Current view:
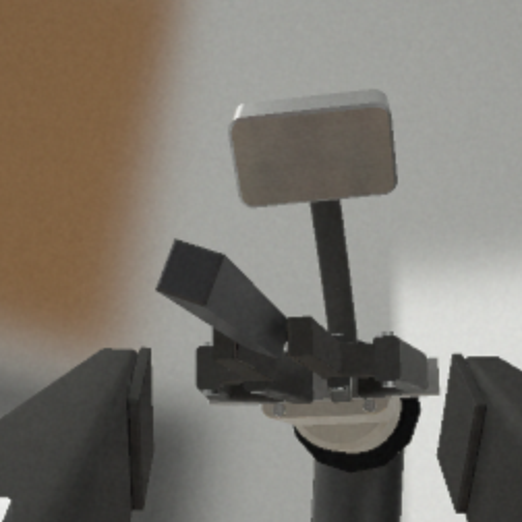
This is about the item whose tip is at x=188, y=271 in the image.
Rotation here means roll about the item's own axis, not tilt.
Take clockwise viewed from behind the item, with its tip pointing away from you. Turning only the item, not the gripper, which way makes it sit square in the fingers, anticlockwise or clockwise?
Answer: clockwise
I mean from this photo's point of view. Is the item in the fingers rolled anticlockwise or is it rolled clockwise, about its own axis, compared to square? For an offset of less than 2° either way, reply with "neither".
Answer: clockwise
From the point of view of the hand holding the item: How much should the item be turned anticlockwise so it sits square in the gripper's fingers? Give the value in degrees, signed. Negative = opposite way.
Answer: -21.6
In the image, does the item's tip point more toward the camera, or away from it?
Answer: toward
